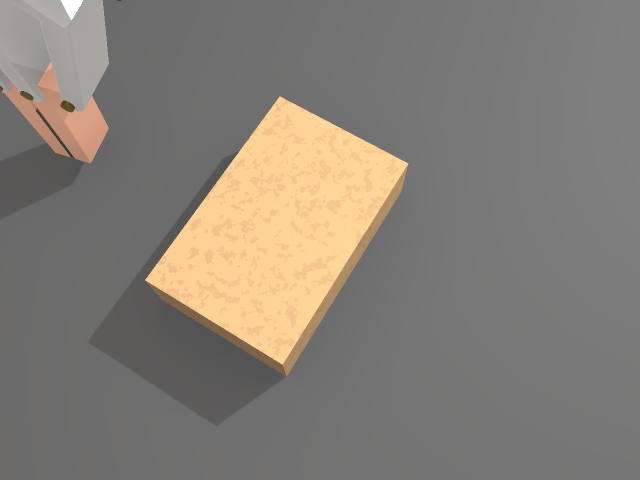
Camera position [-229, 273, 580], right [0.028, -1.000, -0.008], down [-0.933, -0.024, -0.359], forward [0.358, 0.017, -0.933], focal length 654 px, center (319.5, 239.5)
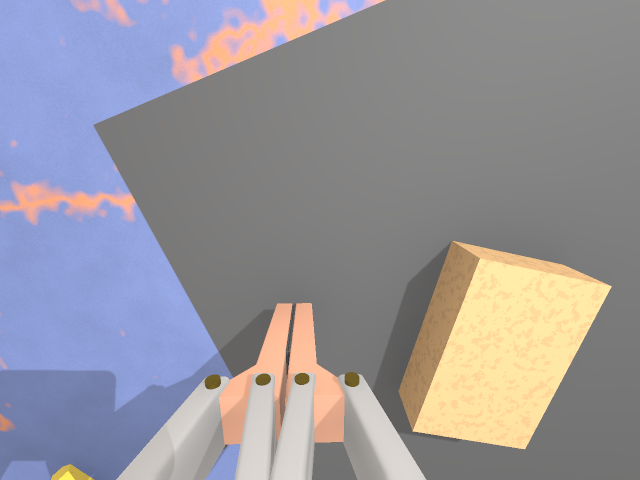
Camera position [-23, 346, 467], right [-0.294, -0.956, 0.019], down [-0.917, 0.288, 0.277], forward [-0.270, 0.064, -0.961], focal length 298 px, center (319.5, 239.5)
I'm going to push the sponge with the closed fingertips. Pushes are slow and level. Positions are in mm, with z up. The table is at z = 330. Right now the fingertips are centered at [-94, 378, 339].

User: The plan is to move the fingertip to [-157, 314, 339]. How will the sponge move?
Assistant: It slides, and turns counterclockwise by about 30° (seen from above).

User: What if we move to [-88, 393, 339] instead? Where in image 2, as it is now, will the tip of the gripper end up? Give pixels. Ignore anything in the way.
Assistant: [261, 316]

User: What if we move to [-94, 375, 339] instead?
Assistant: [301, 318]
